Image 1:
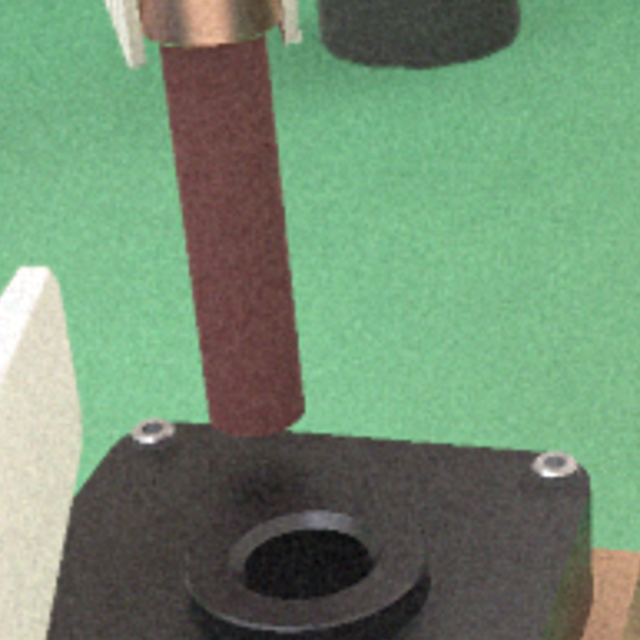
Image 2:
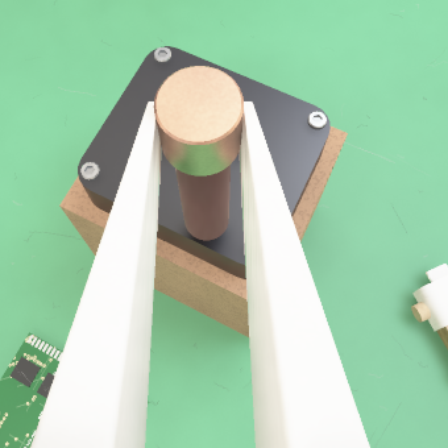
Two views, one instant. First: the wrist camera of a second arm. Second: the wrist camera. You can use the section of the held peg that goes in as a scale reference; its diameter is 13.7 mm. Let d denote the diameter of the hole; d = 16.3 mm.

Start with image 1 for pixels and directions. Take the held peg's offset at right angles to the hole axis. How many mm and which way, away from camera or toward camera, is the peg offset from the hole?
34.6 mm away from the camera.
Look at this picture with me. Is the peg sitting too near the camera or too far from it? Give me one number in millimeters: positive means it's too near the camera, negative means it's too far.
-34.6 mm
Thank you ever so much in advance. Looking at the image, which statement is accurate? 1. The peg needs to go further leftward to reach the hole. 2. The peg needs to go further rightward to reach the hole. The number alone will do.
2
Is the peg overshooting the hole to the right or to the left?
left
